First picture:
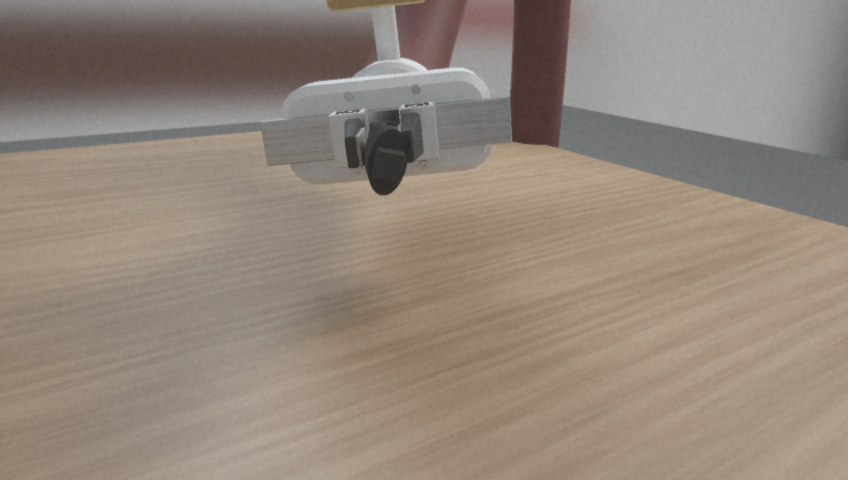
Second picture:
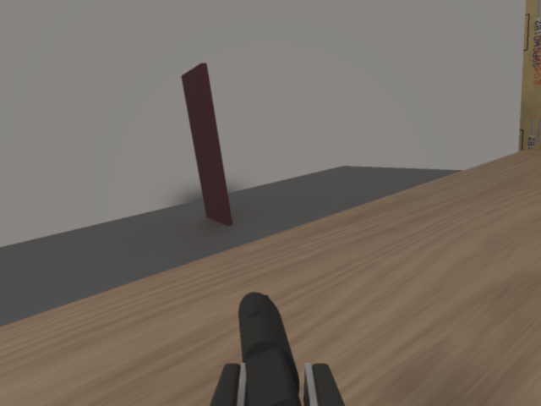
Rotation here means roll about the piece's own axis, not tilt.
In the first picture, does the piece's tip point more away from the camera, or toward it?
Toward
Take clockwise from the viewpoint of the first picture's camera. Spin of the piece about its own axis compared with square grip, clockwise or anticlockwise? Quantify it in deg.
18 deg clockwise
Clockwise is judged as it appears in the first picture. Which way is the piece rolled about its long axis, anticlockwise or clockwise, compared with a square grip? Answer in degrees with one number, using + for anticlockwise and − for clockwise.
-18
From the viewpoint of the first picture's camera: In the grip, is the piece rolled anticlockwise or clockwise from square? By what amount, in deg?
18 deg clockwise
